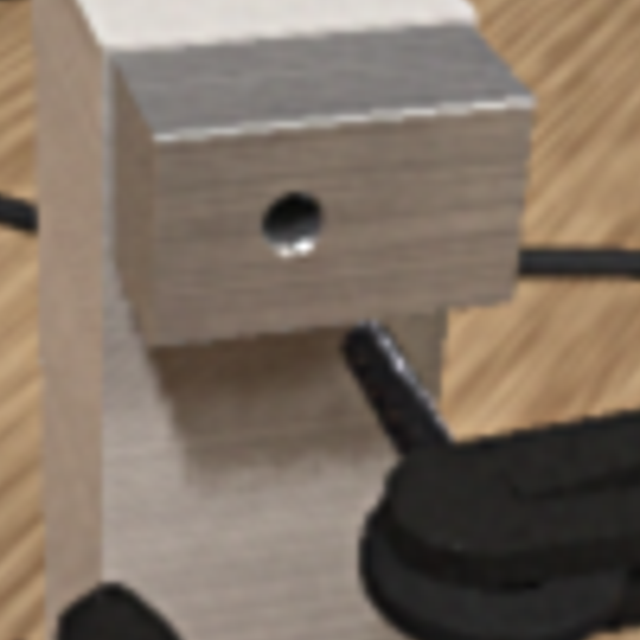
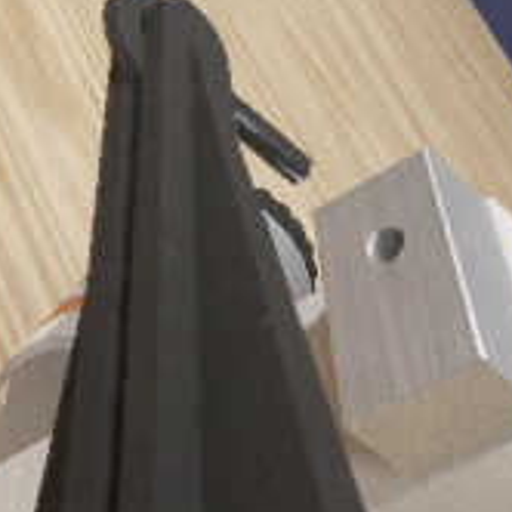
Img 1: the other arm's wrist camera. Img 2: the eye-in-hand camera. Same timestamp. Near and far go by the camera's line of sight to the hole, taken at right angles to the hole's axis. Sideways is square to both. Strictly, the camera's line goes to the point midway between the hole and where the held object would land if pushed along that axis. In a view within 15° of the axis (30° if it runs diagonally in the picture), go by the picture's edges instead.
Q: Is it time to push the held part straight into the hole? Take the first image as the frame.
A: Yes. It's lined up and straight, so guide it straight in.
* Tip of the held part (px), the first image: (365, 342)
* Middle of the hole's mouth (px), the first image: (294, 222)
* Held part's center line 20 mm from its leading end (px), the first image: (462, 508)
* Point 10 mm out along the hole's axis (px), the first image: (332, 287)
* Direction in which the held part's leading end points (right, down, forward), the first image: [-0.20, -0.53, 0.83]
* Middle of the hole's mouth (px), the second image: (385, 244)
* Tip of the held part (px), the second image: (300, 170)
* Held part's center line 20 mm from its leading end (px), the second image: (192, 78)
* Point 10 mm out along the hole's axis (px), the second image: (338, 203)
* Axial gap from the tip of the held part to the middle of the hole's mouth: 17.7 mm
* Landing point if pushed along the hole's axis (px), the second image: (385, 244)
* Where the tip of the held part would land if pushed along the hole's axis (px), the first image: (294, 222)
